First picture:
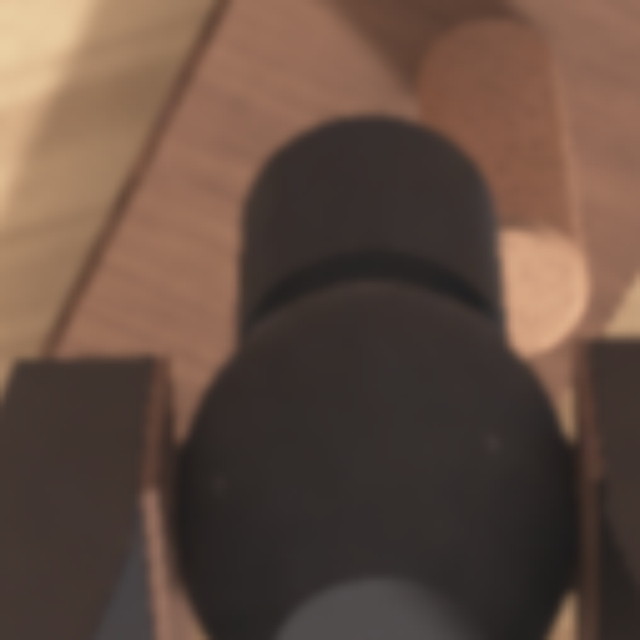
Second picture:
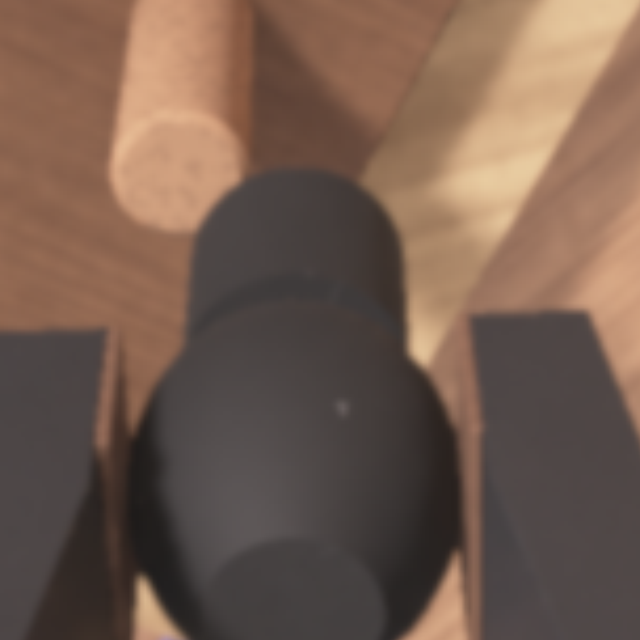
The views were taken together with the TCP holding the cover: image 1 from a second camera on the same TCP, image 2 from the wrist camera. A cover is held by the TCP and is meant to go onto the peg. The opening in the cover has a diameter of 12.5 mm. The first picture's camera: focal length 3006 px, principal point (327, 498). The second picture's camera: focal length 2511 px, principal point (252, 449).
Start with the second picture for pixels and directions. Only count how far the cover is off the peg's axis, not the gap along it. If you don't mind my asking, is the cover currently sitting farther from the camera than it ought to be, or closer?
farther
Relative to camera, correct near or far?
Near
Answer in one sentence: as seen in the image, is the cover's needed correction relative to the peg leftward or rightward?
Its needed correction is leftward.
